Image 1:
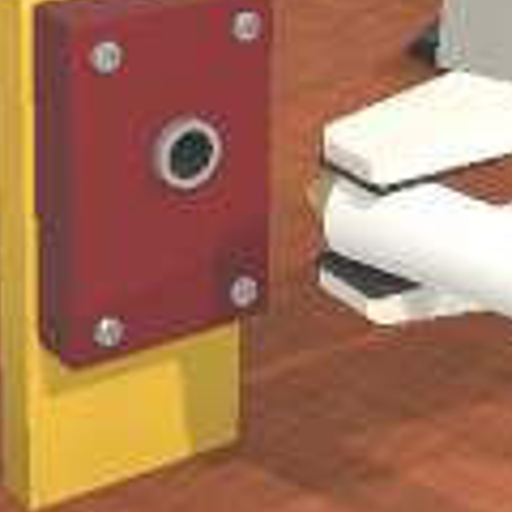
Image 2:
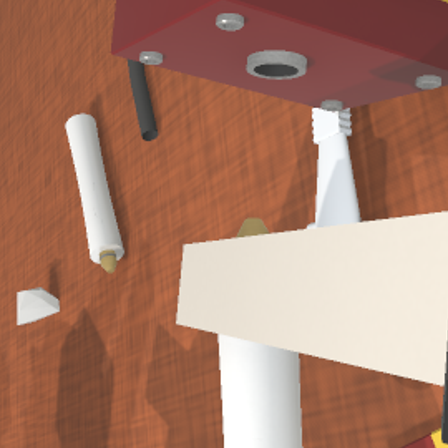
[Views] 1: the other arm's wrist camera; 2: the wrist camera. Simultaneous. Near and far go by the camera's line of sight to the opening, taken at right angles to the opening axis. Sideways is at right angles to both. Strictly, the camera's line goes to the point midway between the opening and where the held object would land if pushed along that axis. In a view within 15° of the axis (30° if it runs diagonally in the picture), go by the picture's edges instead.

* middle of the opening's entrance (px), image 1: [190, 155]
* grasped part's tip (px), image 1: [312, 189]
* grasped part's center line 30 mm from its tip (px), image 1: [492, 257]
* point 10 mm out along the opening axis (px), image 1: [228, 178]
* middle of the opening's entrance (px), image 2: [275, 70]
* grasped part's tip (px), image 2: [252, 220]
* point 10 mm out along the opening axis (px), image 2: [270, 127]
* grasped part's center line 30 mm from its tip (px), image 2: [260, 403]
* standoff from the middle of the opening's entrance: 26.9 mm
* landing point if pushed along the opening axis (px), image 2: [267, 62]
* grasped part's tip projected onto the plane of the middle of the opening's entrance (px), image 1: [205, 126]
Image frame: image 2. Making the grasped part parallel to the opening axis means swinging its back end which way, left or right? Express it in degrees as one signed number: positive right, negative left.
-7
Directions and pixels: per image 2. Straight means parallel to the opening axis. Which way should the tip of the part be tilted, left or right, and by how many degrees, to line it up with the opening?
Right, 7 degrees
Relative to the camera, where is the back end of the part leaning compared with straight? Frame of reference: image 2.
Toward the camera
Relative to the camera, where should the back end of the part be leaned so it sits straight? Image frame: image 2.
Away from the camera
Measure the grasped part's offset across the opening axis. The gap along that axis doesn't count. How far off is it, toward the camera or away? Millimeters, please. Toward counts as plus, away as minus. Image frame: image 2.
+4.4 mm
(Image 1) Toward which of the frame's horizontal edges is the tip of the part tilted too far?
Toward the bottom edge
